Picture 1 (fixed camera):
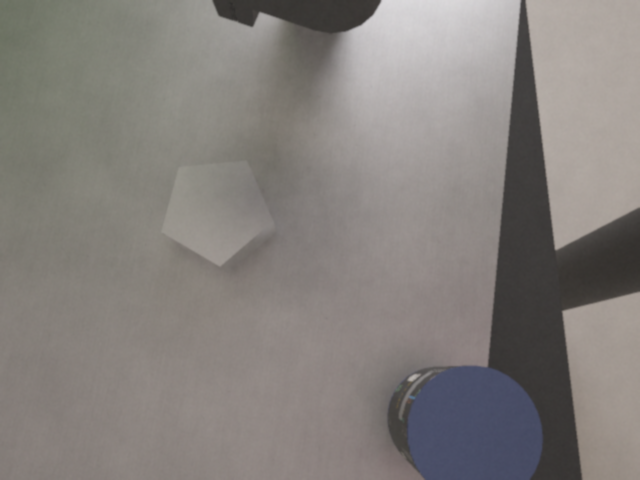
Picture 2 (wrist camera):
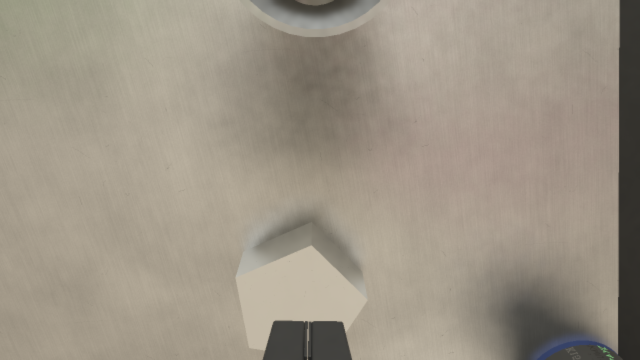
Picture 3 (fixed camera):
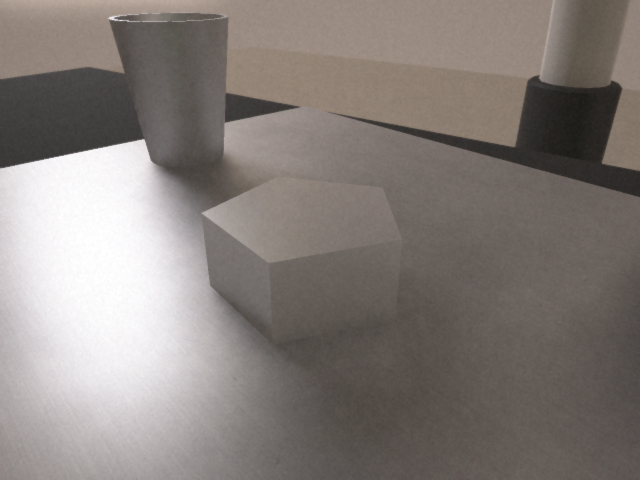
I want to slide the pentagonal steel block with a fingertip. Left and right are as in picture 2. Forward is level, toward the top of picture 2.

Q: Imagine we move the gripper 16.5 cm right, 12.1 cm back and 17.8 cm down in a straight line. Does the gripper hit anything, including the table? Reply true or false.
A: true
